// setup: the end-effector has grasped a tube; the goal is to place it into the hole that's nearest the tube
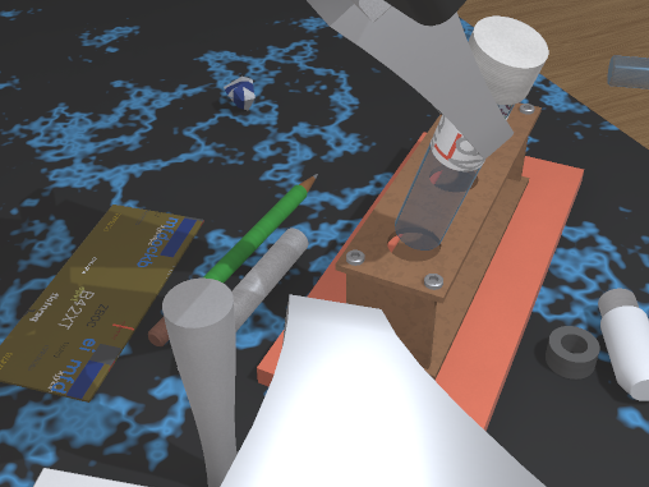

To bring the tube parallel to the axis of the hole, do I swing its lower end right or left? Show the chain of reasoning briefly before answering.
Lower end at [418, 231]
50 mm back along its center line: [463, 138]
If it were straight, that would be at [426, 113]
The difference has a component of 37.8 px right
At about 3.12 px/mm, that's 37.8 / 3.12 = 12.1 mm
Its upper end leans asin(12.1 / 50) = 14° that way, so its lower end points left
Final answer: right
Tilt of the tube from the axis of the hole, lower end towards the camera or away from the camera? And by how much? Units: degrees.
away, 12 degrees
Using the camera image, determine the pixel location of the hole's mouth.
[414, 243]
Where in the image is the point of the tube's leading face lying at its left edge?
[396, 226]
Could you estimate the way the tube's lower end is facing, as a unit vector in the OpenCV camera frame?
[-0.19, 0.63, 0.76]
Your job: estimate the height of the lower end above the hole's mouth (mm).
5.4 mm
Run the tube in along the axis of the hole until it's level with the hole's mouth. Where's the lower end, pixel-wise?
[417, 242]
